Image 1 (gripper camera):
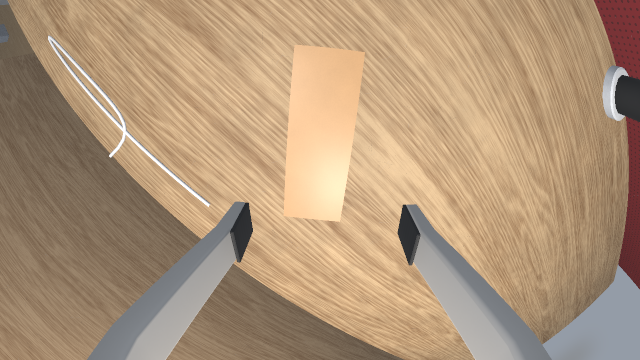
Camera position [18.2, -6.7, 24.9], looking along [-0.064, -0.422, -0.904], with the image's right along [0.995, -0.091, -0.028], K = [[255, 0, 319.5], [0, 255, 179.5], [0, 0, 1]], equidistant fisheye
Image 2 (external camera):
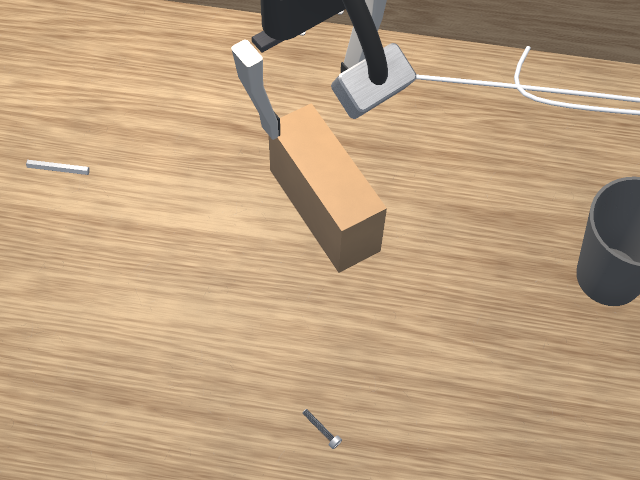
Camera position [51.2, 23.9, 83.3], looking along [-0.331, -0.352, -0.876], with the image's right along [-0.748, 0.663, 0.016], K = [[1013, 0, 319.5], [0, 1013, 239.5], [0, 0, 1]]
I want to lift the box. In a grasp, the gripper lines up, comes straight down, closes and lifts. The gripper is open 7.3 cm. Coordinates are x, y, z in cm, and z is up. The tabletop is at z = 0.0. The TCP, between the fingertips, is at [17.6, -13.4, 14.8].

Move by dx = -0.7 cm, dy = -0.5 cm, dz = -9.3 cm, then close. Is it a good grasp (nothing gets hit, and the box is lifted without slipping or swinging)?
Yes.
